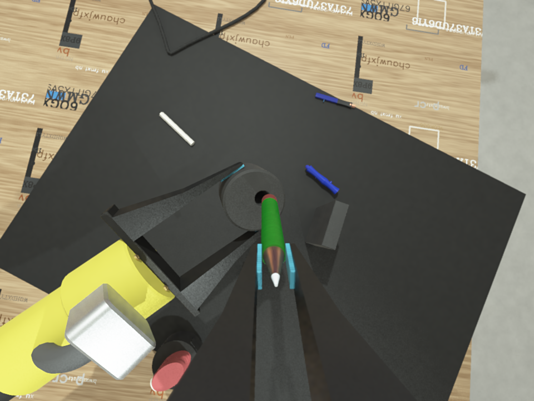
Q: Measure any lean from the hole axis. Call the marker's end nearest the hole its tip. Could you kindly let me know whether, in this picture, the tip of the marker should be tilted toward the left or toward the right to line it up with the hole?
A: The tip should be tilted toward the left.
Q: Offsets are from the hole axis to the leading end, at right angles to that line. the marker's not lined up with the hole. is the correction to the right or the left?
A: to the left
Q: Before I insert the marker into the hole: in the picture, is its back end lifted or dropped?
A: Dropped
